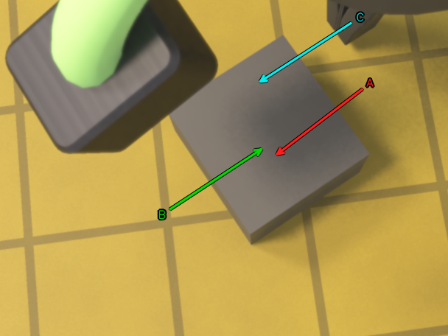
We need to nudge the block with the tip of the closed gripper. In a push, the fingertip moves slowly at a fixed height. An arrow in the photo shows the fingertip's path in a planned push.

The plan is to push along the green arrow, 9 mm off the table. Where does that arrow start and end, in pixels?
From (170, 209) to (261, 149)

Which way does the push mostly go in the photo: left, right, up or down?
right

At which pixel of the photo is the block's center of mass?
(266, 142)

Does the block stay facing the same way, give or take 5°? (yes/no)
yes
